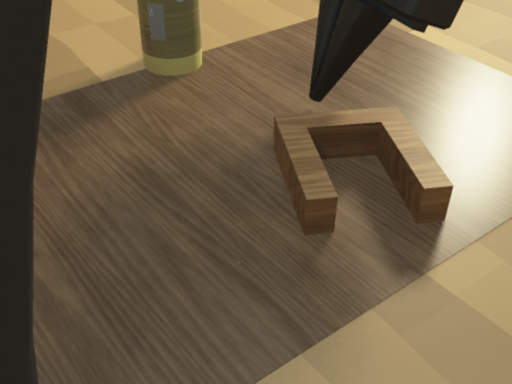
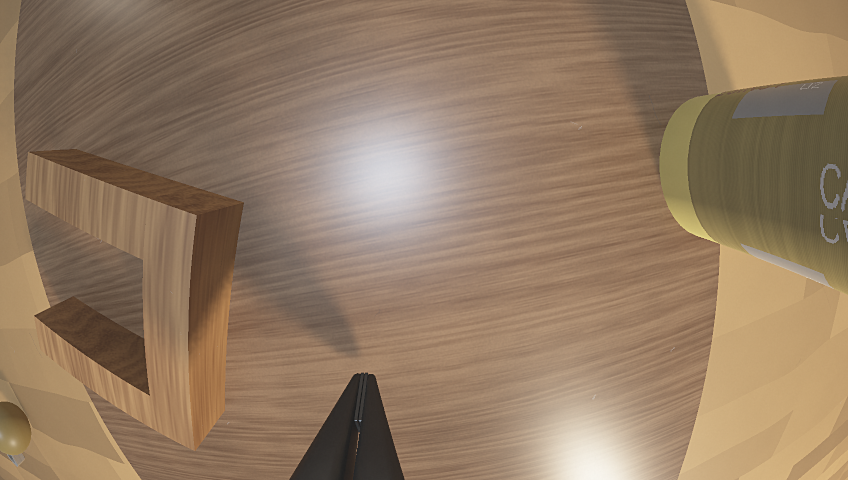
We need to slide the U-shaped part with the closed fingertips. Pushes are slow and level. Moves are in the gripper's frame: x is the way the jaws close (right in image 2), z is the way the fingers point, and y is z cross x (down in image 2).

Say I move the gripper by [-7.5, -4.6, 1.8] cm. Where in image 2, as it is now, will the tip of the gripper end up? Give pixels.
[146, 226]

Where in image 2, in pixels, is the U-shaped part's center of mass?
[126, 298]

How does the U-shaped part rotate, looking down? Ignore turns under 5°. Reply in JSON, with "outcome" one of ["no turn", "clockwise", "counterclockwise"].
{"outcome": "counterclockwise"}

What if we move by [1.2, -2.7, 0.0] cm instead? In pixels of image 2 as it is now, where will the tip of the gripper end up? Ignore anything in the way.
[397, 323]
